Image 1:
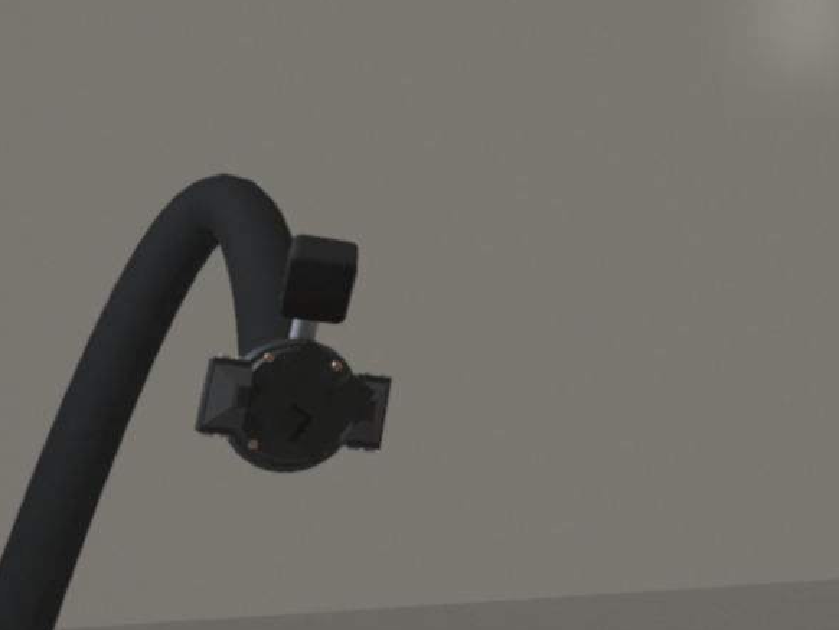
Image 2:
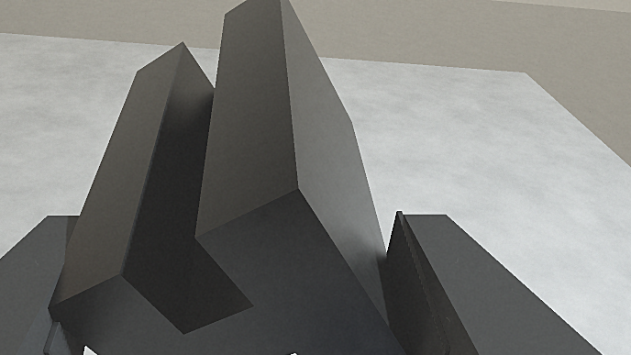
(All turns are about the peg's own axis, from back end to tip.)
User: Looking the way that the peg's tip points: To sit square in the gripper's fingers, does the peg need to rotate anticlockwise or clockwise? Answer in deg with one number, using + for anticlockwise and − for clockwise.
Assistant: -31
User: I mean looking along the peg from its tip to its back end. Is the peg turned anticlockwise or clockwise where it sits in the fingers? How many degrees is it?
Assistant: clockwise, 31°
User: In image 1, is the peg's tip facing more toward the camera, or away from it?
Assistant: toward
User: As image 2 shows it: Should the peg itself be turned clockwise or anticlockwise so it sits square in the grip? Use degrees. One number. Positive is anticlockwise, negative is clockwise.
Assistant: -31
